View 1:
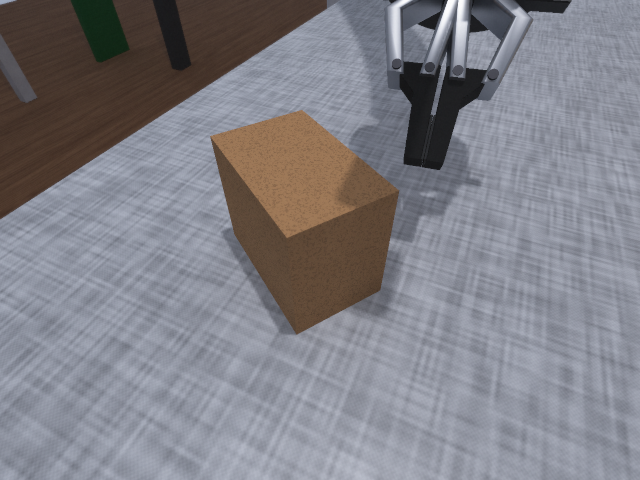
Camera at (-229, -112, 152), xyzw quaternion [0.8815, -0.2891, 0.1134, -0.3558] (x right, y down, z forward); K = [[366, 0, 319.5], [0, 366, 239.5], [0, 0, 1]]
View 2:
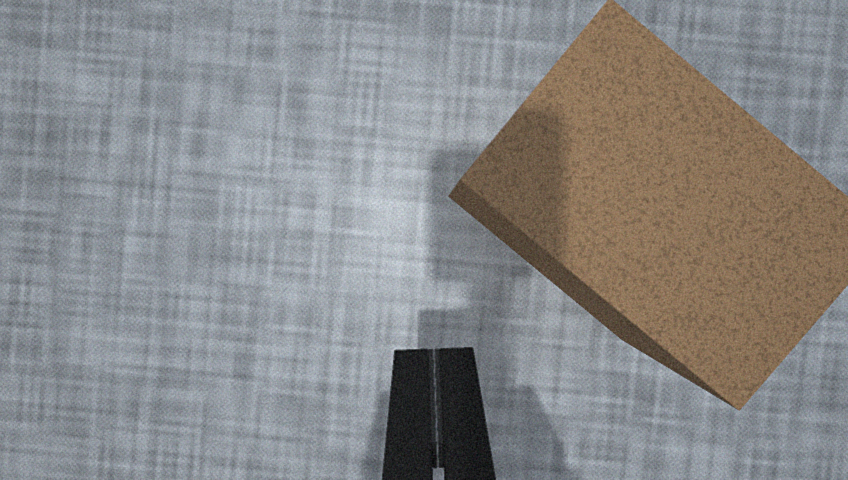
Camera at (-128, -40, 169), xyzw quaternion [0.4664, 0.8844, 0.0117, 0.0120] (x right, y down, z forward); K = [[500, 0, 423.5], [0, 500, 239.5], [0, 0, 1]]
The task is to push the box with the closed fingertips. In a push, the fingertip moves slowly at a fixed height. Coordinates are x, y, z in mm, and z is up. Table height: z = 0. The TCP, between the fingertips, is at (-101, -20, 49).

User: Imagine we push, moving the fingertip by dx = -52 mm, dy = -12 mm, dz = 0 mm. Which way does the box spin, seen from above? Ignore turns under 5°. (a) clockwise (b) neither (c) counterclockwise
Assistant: a
